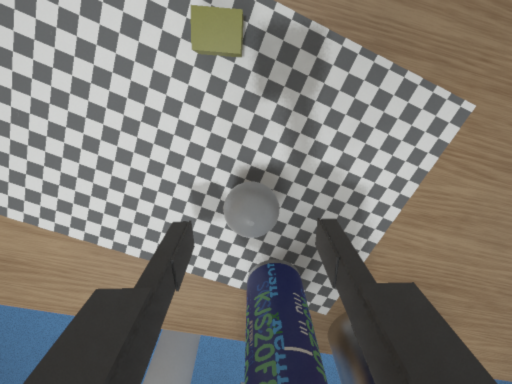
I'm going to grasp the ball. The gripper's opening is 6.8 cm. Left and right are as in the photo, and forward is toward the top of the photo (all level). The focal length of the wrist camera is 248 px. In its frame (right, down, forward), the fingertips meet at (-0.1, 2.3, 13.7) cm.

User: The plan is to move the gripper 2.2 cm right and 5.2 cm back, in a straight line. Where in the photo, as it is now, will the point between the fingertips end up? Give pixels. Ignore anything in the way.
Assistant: (290, 302)

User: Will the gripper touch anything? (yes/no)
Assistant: no
